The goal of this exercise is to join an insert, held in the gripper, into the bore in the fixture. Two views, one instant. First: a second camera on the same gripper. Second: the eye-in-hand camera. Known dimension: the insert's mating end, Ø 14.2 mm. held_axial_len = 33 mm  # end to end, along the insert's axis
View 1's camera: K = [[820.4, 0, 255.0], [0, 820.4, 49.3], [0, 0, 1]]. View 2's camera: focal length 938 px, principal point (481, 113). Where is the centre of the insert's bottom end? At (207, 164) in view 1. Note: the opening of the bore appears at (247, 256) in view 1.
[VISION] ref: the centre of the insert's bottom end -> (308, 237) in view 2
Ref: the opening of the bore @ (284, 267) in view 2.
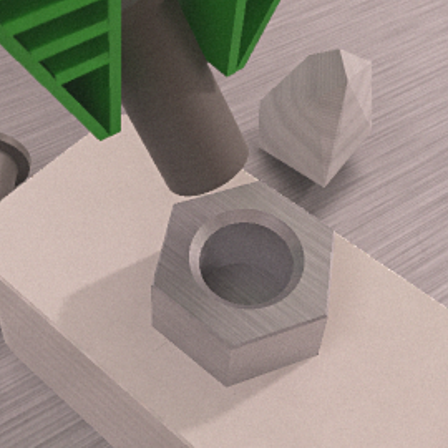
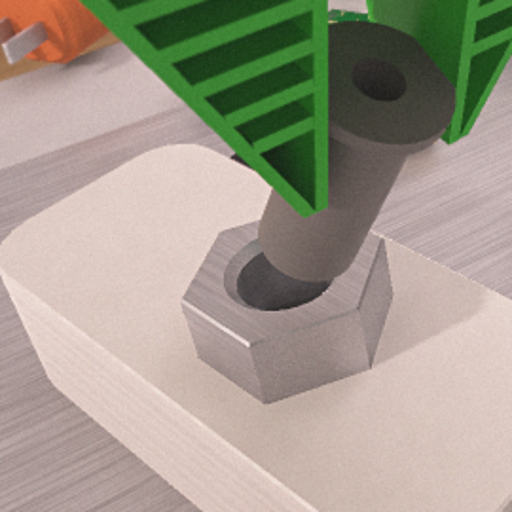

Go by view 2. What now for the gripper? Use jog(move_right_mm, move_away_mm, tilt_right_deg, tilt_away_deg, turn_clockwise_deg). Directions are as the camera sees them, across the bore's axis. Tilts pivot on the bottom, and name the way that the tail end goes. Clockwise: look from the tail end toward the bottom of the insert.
jog(-4.4, 10.1, -20, 21, 0)
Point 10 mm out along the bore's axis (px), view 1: (251, 220)
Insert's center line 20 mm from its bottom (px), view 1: (154, 63)
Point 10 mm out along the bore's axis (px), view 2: (272, 217)
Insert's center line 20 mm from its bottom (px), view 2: (347, 150)
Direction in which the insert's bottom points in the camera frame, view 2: [-0.37, 0.64, 0.68]
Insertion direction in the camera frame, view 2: [0.07, 0.84, 0.54]
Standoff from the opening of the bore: 12.7 mm
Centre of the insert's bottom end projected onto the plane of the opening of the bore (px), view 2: (323, 303)
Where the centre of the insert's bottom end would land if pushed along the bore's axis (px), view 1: (204, 212)
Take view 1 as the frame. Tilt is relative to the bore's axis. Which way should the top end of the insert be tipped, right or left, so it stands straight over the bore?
It should be tipped right.
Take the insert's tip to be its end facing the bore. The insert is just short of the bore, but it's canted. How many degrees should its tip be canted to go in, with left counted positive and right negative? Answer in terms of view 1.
+26.0°
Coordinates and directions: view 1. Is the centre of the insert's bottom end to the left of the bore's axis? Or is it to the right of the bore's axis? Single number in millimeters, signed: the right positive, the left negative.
-7.6
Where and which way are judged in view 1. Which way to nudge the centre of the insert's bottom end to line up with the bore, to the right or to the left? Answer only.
Right
